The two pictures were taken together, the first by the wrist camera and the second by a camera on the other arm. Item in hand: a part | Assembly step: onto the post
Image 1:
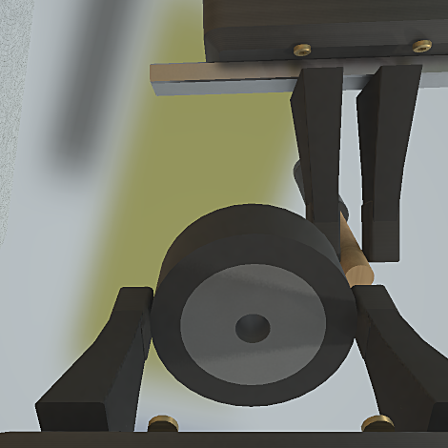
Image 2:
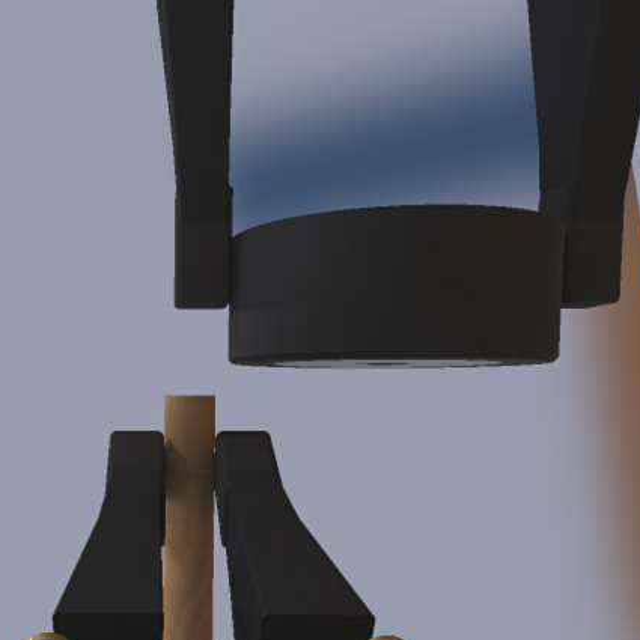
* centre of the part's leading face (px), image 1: (249, 288)
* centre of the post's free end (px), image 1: (359, 278)
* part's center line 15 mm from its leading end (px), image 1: (251, 316)
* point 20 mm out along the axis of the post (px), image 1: (376, 314)
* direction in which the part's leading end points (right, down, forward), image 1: [0.03, -0.49, 0.87]
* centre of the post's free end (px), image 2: (189, 395)
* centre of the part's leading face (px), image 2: (383, 363)
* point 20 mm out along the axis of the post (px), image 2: (191, 278)
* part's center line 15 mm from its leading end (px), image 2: (386, 275)
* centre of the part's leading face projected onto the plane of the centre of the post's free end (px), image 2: (382, 395)
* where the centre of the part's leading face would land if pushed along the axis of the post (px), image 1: (248, 279)
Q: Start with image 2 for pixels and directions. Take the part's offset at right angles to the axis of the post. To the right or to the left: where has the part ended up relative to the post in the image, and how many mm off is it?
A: To the right, 32.8 mm
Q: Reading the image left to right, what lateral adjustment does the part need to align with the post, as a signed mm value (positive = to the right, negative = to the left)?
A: -32.8 mm
